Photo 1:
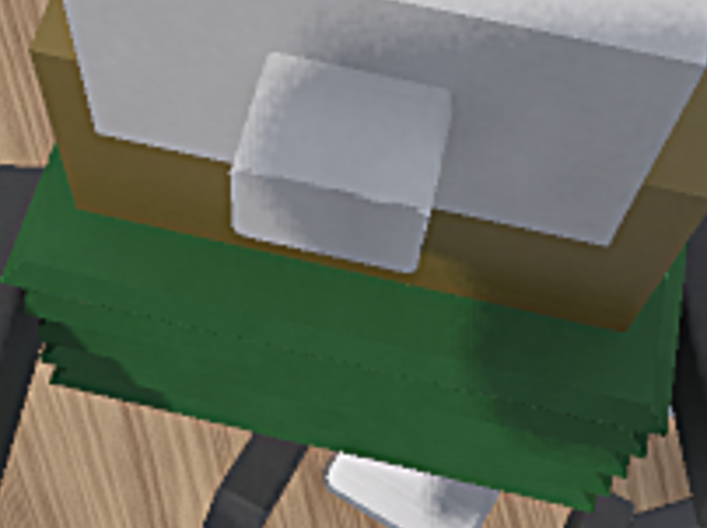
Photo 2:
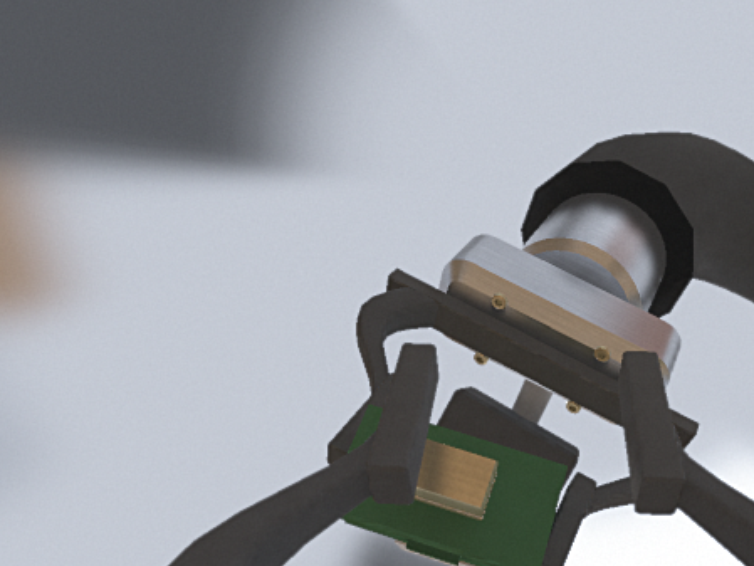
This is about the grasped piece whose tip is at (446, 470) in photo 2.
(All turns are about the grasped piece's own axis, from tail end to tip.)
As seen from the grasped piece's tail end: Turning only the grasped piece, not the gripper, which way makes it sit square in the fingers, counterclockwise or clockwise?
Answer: counterclockwise

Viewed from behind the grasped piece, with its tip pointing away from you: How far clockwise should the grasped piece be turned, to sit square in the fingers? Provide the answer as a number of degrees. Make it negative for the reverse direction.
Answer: -11

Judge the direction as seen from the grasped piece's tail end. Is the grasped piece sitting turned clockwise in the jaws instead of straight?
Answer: yes

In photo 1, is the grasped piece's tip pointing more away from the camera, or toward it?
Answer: away

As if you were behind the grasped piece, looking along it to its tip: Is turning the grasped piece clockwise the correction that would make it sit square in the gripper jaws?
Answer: no
